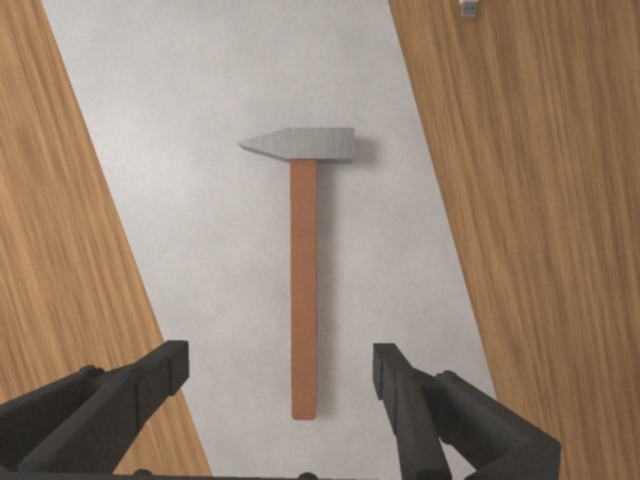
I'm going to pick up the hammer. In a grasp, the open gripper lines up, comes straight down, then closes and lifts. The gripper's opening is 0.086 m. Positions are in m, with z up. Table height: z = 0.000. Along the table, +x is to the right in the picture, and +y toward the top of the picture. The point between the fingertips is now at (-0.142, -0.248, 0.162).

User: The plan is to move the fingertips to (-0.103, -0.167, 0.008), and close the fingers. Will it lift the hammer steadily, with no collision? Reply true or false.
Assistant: false
